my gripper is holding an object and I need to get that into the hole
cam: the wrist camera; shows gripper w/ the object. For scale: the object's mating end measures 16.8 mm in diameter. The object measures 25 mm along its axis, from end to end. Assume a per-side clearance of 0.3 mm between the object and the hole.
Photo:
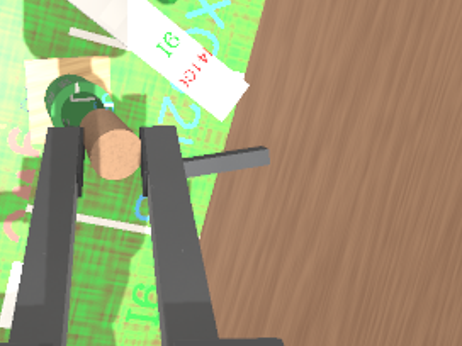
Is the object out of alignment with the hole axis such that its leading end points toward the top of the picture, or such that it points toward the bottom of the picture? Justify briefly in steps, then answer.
Leading end at (100, 128)
20 mm back along its center line: (113, 149)
If it were straight, that would be at (109, 137)
The difference has a component of 11.5 px toward the bottom of the picture
At about 2.96 px/mm, that's 11.5 / 2.96 = 3.9 mm
Its tail end leans asin(3.9 / 20) = 11° that way, so its leading end points toward the top of the picture
Answer: Up

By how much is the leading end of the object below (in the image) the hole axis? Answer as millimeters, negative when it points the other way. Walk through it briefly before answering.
Leading end at (100, 128), hole at (83, 114)
Gap along the axis ≈ 11.2 mm
Pushed straight in, it lands at (95, 123)
Its miss has a component of 10.1 px toward the bottom of the picture
Scale that way ≈ 2.55 px/mm
Offset = 10.1 / 2.55 = 4.0 mm
Answer: +4.0

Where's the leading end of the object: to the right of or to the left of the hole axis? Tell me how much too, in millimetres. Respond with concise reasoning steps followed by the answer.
Leading end at (100, 128), hole at (83, 114)
Gap along the axis ≈ 11.2 mm
Pushed straight in, it lands at (95, 123)
Its miss has a component of 12.3 px right
Scale that way ≈ 2.56 px/mm
Offset = 12.3 / 2.56 = 4.8 mm
Answer: 4.8 mm right
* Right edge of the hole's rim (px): (105, 113)
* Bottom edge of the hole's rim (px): (83, 136)
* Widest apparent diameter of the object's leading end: 41 px
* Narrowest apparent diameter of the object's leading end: 38 px
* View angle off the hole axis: 10°
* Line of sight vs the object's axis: 24°
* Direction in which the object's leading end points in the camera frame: [-0.26, -0.33, 0.91]
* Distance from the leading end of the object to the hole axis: 6.2 mm
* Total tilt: 12°
